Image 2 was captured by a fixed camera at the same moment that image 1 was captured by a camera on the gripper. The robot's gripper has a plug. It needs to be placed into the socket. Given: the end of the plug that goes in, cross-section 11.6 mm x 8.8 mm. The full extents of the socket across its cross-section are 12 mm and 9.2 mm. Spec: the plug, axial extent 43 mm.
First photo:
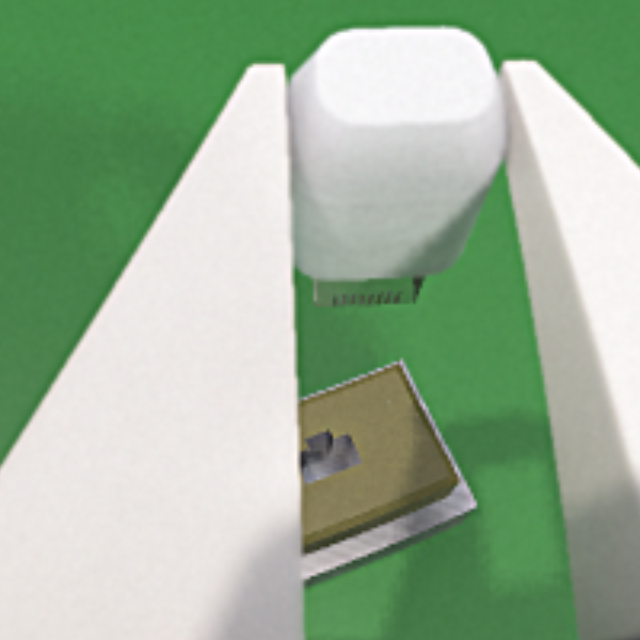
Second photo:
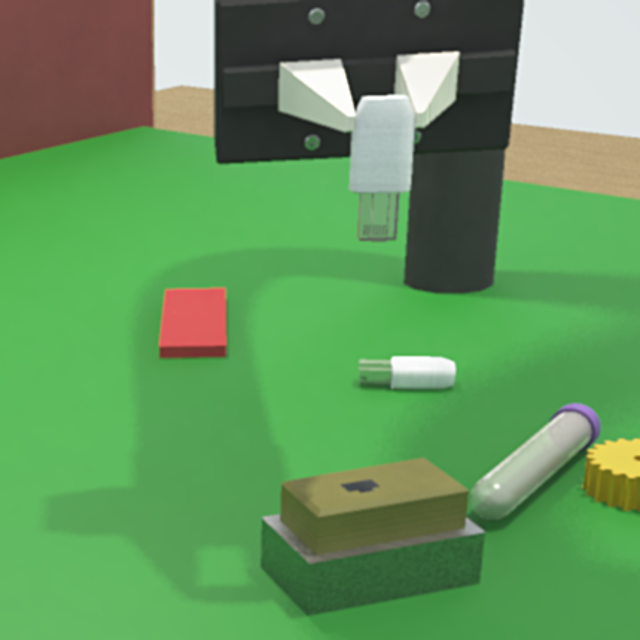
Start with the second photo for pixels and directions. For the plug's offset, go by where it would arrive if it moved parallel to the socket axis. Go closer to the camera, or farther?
Closer.
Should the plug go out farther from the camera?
No
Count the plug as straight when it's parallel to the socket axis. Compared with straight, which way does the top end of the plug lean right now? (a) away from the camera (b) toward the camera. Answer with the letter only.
a
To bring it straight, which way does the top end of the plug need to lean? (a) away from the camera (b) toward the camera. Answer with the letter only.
b
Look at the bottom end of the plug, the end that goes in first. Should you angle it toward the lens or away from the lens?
away
